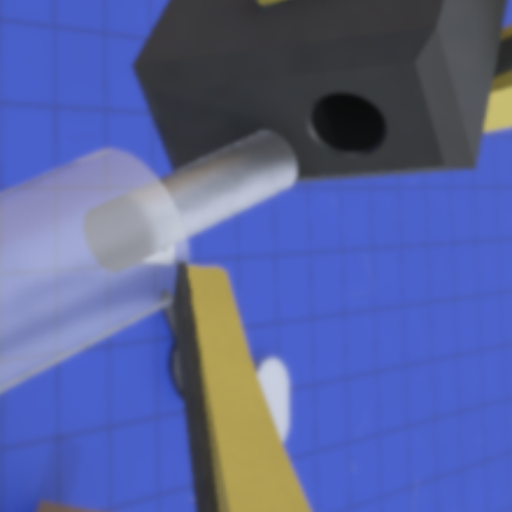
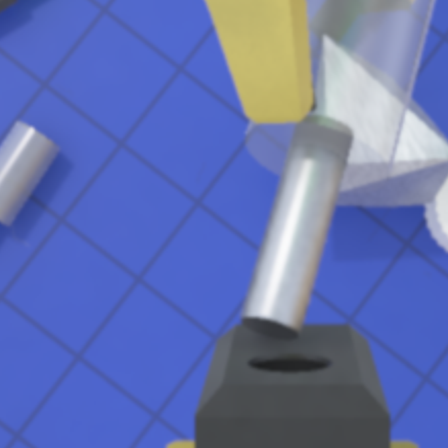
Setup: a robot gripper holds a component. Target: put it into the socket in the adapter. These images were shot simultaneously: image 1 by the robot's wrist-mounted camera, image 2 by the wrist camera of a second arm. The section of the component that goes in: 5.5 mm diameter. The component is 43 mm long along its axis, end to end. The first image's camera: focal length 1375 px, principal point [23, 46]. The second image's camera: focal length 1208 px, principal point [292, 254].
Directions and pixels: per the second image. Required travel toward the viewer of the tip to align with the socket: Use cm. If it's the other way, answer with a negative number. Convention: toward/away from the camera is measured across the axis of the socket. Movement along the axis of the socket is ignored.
0.7
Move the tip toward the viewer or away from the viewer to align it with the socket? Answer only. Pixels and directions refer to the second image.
toward
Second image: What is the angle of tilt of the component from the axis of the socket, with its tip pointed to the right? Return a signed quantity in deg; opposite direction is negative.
-15
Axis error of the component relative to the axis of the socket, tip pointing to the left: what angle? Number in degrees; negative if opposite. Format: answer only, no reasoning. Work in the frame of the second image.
15
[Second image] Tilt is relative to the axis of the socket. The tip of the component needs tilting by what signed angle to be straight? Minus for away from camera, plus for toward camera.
-28°
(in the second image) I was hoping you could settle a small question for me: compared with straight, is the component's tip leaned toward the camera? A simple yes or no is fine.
Yes
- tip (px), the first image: [275, 158]
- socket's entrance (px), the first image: [346, 125]
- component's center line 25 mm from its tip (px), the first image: [52, 265]
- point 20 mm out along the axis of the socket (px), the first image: [297, 278]
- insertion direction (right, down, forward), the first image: [0.36, -0.53, 0.77]
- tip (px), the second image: [269, 328]
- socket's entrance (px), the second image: [290, 362]
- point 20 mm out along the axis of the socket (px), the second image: [290, 113]
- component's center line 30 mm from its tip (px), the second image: [351, 34]
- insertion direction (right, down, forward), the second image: [0.00, 0.99, 0.13]
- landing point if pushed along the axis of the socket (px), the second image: [269, 345]
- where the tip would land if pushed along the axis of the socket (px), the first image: [279, 148]
